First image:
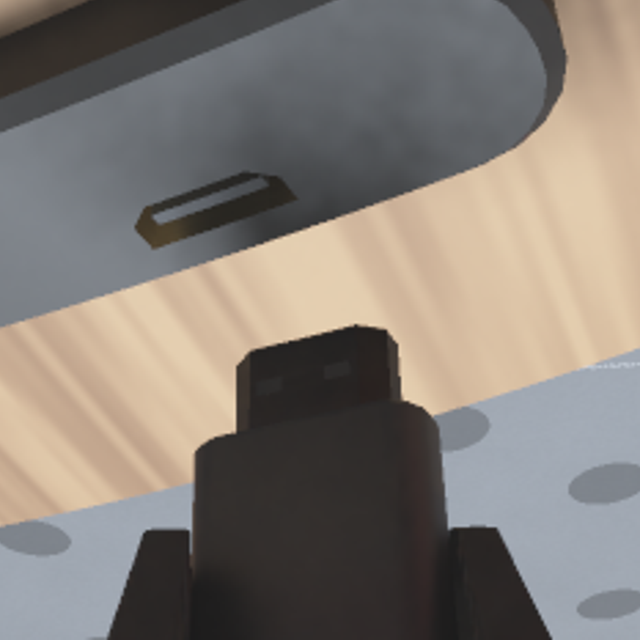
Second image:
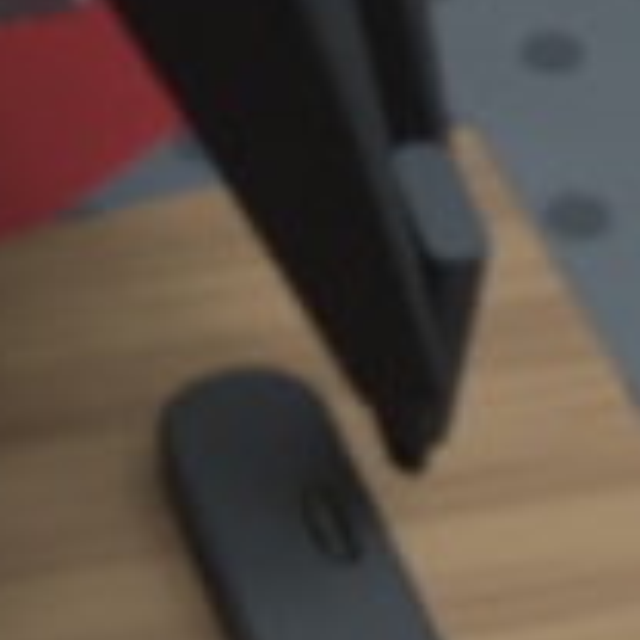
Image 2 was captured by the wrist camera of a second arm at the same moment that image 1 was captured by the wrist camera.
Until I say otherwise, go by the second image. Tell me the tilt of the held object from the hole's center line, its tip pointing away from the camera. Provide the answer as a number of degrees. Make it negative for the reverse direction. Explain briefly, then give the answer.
If it were straight, the held object would be seen about 40° from end-on
It's seen about 41° from end-on
Its tail end leans 41 - 40 = 1° away from the camera, so its tip points toward the camera
=> -1
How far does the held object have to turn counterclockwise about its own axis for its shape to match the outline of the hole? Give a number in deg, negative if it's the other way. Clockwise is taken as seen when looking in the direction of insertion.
4
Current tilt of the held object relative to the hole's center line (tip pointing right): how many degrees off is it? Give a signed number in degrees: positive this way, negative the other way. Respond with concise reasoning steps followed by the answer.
Tip at [395, 439]
30 mm back along its center line: [424, 285]
If it were straight, that would be at [408, 285]
The difference has a component of 16.7 px right
At about 7.95 px/mm, that's 16.7 / 7.95 = 2.1 mm
Its tail end leans asin(2.1 / 30) = 4° that way, so its tip points left
=> -4
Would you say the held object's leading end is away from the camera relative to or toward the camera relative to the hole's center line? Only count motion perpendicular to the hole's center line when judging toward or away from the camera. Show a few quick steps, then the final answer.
The second image: tip at [395, 439], hole at [327, 524]
The first image: tip at [312, 348], hole at [209, 207]
Let g be the gap along the axis, d the offset away from the second image's camera, and s the offset to the right in the second image
s ≈ 8.5 mm
In the second image it looks 12.2 mm out along the axis: 0.62 g + 0.79 d - 0.02 s = 12.2
In the first image it looks 11.8 mm out along the axis: 0.74 g - 0.11 d + 0.66 s = 11.8
Solving: g = 9.6 mm, d = 8.1 mm
=> Away
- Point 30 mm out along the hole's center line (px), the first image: [192, 505]
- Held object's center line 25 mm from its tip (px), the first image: [320, 615]
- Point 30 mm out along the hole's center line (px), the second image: [334, 381]
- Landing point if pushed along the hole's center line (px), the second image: [391, 482]
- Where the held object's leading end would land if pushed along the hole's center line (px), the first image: [311, 265]
